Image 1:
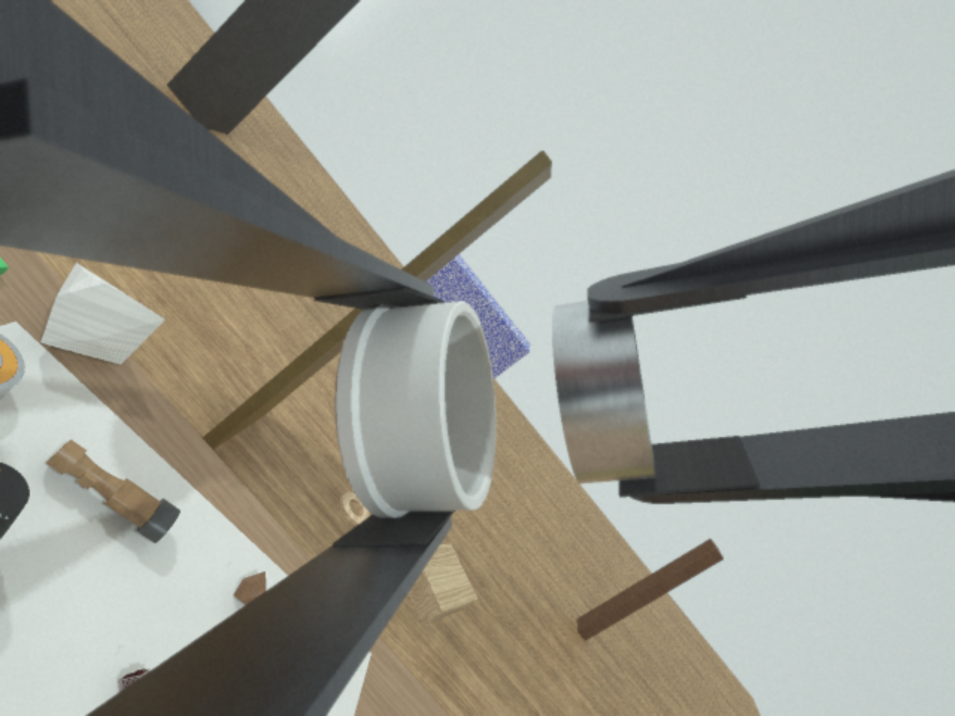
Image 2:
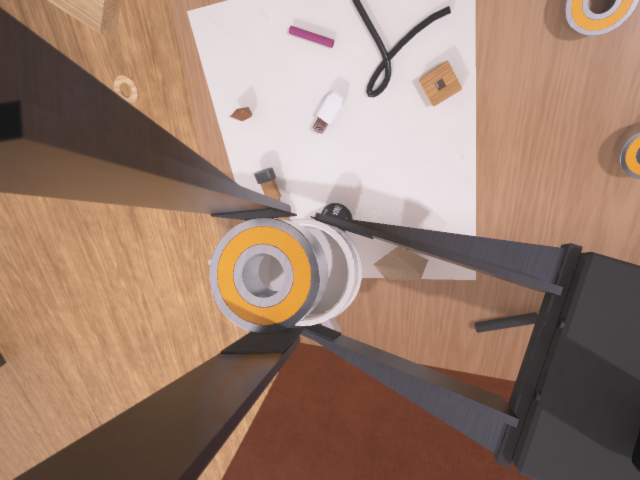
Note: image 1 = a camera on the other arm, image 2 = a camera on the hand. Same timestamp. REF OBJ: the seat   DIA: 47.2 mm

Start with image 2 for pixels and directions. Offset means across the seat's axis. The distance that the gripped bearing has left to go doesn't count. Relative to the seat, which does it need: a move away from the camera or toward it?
toward
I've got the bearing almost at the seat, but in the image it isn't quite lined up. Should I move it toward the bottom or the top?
bottom
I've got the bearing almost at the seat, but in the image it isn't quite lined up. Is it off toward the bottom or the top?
top
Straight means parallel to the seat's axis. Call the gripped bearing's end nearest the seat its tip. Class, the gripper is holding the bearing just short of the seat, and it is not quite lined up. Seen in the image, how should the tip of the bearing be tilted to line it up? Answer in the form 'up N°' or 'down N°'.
down 4°
